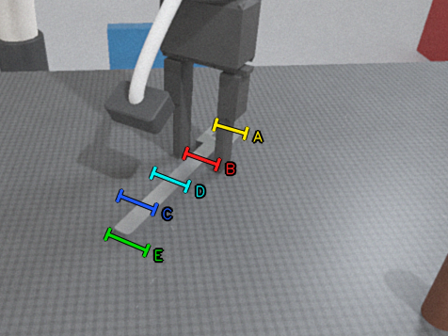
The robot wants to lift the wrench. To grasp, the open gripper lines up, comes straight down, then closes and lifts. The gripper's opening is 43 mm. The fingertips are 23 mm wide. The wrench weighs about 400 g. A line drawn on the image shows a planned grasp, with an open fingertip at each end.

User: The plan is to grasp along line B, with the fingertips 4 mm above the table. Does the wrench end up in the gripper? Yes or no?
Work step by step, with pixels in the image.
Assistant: Open fingertips: (185, 153) and (217, 164)
Way in: clear.
The fingers overlap it by 7 mm from their tips.
Width at the pads: 18 mm
Once gripped, the pads press on it head-on.
Weight: about 400 g
Center of mass: (186, 172), 35 mm horizontally from the middle of where it's gripped
The pads can hold that.
Answer: Yes
